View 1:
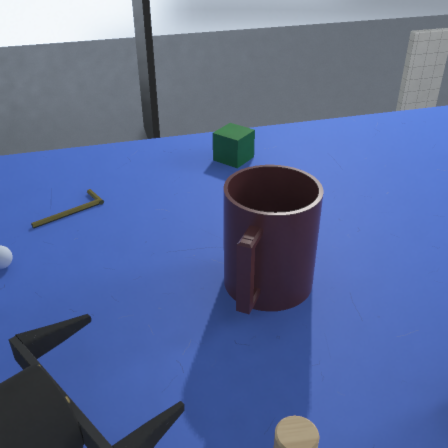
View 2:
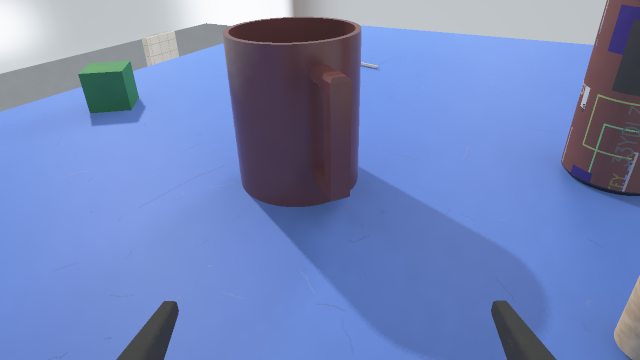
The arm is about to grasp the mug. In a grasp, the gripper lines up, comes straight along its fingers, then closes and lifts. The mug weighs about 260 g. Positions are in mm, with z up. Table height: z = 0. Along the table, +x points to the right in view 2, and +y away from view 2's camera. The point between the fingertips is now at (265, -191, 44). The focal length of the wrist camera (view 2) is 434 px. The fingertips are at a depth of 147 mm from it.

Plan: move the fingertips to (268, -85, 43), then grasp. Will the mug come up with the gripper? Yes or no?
No

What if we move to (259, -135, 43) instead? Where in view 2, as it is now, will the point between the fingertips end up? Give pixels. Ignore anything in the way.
(315, 214)

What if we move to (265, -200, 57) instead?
(333, 296)

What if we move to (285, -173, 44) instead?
(384, 269)
